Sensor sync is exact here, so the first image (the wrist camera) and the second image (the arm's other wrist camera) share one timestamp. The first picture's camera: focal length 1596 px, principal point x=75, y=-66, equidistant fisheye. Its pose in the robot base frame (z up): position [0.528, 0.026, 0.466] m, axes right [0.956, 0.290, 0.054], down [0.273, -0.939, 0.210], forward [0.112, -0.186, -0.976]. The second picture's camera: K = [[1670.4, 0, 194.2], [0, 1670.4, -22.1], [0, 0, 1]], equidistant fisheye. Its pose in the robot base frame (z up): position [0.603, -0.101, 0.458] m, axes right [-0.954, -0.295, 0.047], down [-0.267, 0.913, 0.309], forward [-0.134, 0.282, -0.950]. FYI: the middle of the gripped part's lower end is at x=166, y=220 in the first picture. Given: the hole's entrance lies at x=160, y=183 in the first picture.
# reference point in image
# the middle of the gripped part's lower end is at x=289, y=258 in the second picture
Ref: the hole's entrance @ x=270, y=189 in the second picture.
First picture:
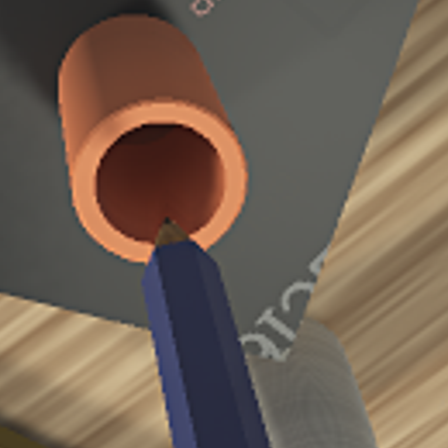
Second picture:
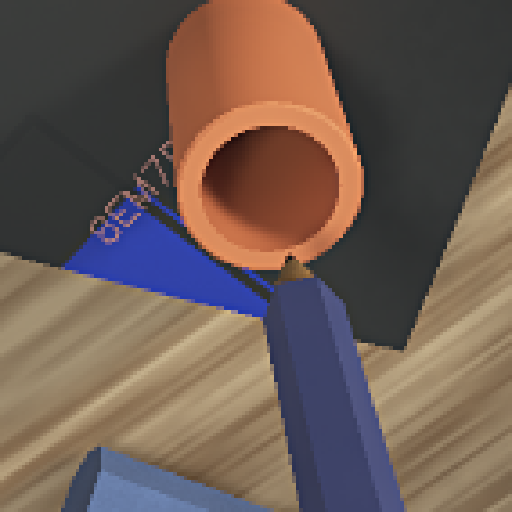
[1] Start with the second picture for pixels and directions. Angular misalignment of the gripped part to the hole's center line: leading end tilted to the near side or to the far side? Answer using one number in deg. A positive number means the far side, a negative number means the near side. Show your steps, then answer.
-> If it were straight, the gripped part would be seen about 28° from end-on
It's seen about 25° from end-on
Its back end leans 28 - 25 = 3° to the near side, so its leading end points to the far side
Answer: 3
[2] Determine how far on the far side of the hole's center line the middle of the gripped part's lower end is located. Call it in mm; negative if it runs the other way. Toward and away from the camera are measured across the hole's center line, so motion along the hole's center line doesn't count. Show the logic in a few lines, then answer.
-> The second picture: leading end at x=289, y=258, hole at x=270, y=189
The first picture: leading end at x=166, y=220, hole at x=160, y=183
Let g be the gap along the axis, d the offset away from the second picture's camera, and s the offset to the right in the second picture
s ≈ 0.5 mm
In the second picture it looks 7.2 mm out along the axis: 0.43 g + 0.9 d = 7.2
In the first picture it looks 4.0 mm out along the axis: 0.37 g - 0.93 d - 0.06 s = 4.0
Solving: g = 14.1 mm, d = 1.3 mm
Answer: 1.3
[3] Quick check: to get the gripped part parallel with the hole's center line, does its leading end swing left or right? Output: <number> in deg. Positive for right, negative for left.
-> 1
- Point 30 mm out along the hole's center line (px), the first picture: x=192, y=294
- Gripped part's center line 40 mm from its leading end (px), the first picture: x=215, y=423
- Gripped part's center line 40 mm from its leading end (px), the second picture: x=341, y=466
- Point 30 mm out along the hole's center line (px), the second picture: x=299, y=328
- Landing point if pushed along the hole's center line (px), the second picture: x=277, y=199
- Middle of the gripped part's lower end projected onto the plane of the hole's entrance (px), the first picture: x=153, y=174
